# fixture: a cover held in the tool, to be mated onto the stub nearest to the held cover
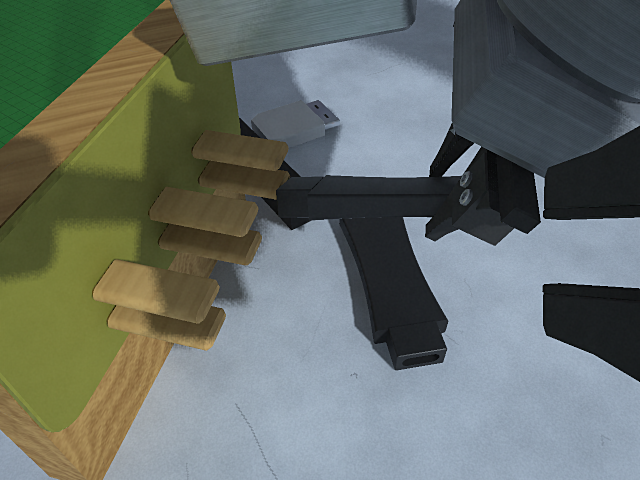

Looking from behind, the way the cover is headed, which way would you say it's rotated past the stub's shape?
Clockwise.
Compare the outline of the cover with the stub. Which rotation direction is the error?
Clockwise
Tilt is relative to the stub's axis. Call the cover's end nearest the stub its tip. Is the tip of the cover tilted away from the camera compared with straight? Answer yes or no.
yes
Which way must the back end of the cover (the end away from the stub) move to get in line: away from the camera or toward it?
Away from the camera
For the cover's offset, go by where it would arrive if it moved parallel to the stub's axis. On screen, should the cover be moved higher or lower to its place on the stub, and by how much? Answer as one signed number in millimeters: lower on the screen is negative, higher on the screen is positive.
+4.3 mm
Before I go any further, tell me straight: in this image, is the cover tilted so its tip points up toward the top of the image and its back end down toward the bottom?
No
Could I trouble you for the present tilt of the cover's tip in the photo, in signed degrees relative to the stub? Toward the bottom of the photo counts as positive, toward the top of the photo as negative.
+10°
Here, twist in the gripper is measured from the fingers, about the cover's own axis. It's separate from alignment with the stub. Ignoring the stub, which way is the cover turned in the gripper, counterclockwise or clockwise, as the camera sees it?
It's turned clockwise in the gripper.
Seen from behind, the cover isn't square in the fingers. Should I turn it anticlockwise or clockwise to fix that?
anticlockwise
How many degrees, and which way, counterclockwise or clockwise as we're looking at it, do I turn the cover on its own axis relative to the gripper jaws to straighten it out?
25 degrees counterclockwise
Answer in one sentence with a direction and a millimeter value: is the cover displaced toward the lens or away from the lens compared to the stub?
It is displaced 2.4 mm toward the lens.
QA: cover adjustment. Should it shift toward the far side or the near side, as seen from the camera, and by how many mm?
Far side, 2.4 mm
